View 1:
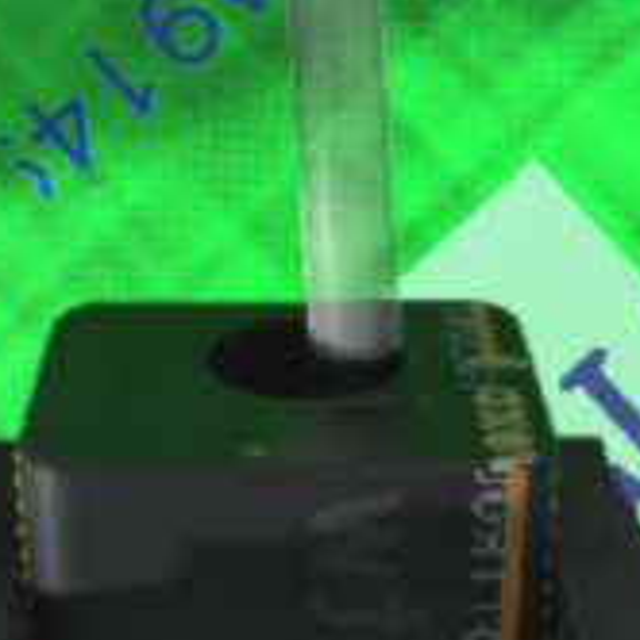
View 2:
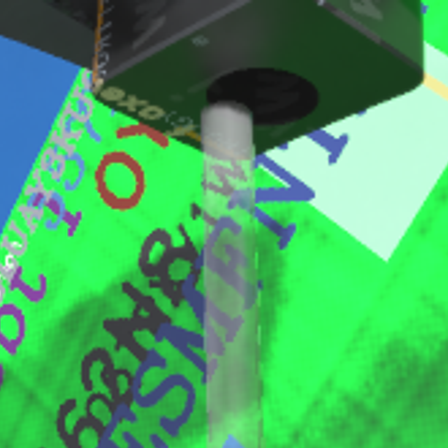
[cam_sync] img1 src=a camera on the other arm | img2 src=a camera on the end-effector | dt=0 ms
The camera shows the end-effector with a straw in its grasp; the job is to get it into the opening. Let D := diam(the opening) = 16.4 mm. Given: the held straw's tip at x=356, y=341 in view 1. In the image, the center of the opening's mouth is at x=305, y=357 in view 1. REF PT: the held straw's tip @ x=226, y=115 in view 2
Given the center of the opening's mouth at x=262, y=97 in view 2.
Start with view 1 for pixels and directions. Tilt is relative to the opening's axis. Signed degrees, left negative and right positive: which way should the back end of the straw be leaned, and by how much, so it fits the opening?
+4°

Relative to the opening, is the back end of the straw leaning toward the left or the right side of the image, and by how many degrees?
Toward the left side, 4 degrees

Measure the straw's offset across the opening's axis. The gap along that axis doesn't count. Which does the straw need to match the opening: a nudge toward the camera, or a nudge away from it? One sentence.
It needs a nudge away from the camera.

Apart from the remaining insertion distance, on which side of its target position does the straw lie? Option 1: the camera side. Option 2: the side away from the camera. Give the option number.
1
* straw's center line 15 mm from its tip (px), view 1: x=345, y=165
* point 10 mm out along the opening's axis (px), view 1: x=305, y=245
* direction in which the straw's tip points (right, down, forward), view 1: [0.07, 0.97, 0.23]
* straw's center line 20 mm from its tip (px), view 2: x=229, y=235
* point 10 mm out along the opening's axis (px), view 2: x=261, y=156
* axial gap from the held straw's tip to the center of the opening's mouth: 2.9 mm
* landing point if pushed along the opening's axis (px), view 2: x=227, y=99
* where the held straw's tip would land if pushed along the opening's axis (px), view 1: x=355, y=373

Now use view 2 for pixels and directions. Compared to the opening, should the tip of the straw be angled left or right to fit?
Right.

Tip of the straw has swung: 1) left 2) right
1
